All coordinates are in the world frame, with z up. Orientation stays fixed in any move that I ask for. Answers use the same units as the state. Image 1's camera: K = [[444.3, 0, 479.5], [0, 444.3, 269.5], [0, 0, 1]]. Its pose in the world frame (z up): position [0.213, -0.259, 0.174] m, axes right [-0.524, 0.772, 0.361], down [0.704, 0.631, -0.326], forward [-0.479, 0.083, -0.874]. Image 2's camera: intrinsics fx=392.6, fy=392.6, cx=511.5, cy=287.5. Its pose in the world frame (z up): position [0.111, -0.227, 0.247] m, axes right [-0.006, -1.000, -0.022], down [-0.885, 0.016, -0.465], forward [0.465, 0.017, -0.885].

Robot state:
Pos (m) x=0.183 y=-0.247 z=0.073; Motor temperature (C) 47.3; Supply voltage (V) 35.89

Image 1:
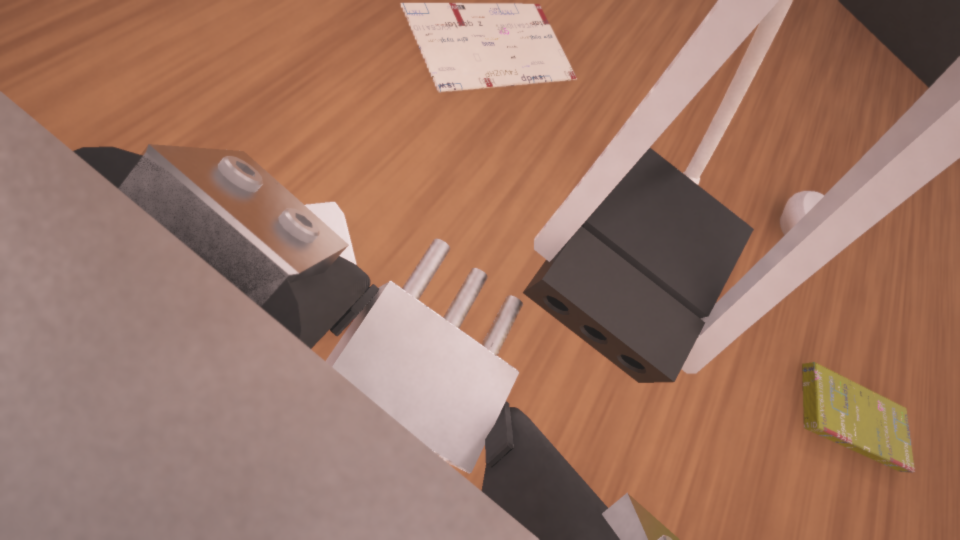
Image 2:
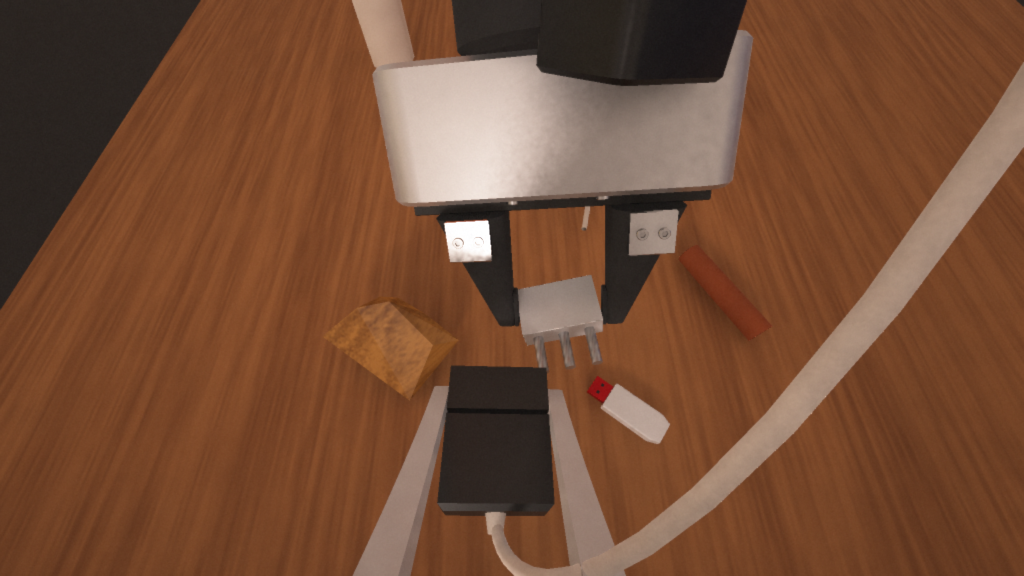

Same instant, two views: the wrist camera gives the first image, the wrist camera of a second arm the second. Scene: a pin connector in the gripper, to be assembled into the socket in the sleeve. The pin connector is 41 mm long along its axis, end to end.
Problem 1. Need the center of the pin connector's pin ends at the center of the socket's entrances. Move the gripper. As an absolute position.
x=0.179 y=-0.215 z=0.078
